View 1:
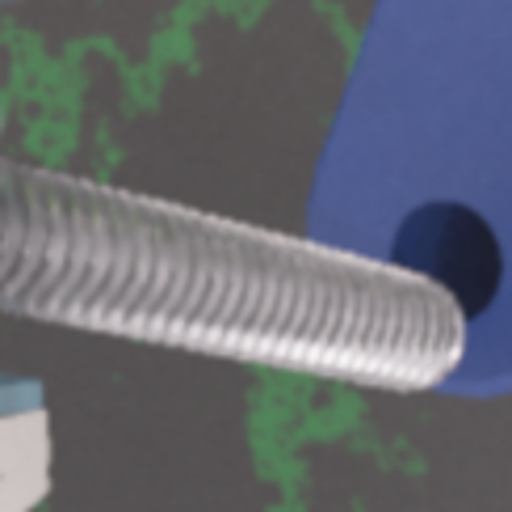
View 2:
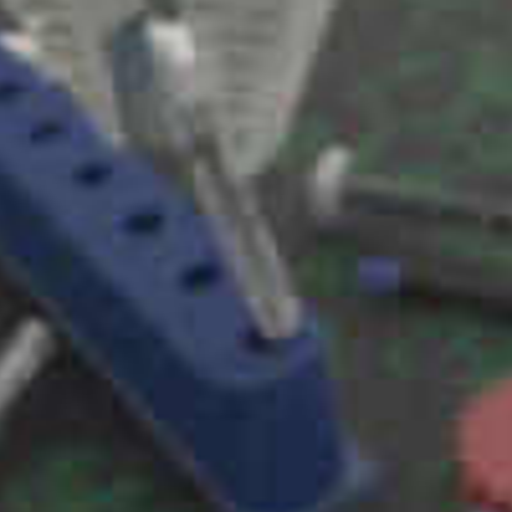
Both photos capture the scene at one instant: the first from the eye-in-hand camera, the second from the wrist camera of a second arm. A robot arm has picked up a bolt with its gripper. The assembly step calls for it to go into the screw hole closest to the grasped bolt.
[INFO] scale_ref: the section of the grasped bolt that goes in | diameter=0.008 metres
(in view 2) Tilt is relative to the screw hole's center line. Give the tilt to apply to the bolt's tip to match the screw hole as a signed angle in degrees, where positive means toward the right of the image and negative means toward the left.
-10°
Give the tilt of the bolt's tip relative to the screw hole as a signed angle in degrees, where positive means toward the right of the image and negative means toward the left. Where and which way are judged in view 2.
+10°
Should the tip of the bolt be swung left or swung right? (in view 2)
It should be swung left.
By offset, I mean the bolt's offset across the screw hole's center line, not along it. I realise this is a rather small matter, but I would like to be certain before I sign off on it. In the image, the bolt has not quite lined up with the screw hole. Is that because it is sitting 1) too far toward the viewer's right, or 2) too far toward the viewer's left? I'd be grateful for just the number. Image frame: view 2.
1
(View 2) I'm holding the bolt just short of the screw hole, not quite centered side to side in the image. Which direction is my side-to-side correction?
Leftward.
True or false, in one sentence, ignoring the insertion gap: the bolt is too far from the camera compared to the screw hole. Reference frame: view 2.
False, it is not too far from the camera.
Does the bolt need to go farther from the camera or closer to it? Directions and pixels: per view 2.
Farther from the camera, by 2.9 mm.
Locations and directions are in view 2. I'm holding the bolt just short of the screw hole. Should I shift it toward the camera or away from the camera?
I should shift it away from the camera.
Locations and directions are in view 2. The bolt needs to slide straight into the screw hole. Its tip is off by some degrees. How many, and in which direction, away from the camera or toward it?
8 degrees, toward the camera.
